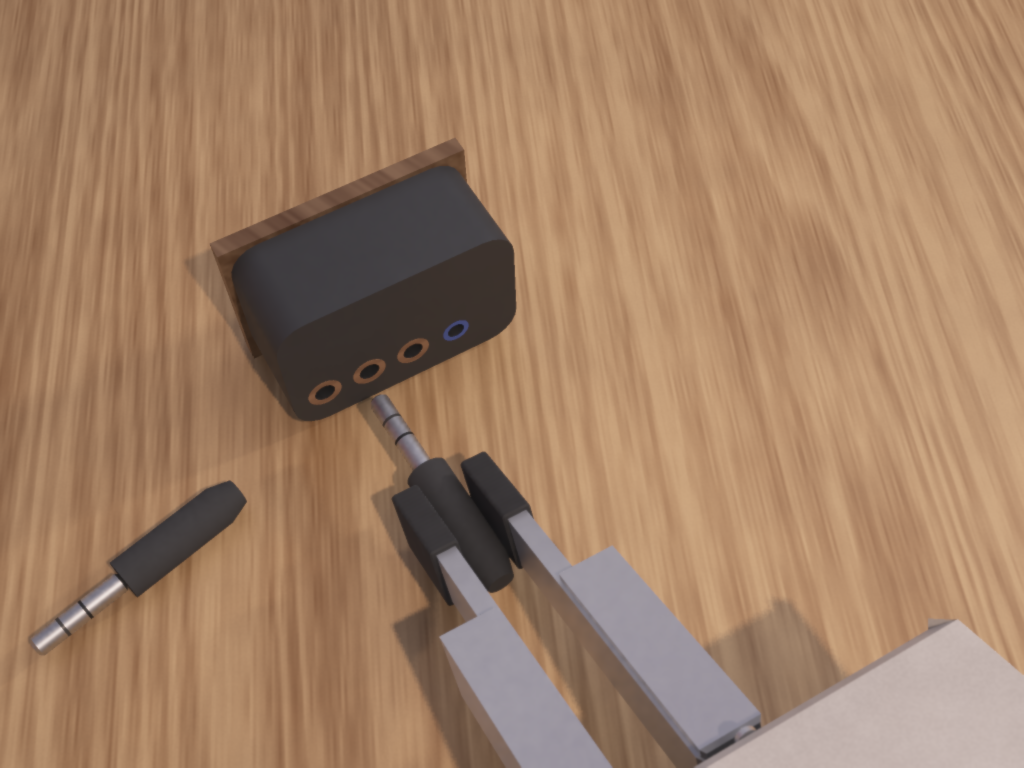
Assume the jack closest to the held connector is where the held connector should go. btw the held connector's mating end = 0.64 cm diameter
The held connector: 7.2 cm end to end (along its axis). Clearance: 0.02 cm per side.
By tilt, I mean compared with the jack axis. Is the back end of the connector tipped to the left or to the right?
right

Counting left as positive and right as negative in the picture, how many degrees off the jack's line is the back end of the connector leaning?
-3°

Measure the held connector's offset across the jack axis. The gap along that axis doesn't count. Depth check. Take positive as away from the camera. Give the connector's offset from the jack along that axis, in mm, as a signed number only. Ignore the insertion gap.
-3

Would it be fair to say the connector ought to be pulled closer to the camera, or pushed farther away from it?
pushed

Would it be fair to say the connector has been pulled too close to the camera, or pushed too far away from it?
pulled

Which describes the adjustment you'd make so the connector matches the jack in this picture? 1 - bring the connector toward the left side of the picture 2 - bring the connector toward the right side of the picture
2

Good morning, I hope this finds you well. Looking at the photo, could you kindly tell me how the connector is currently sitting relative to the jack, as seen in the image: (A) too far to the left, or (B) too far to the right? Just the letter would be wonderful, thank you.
A
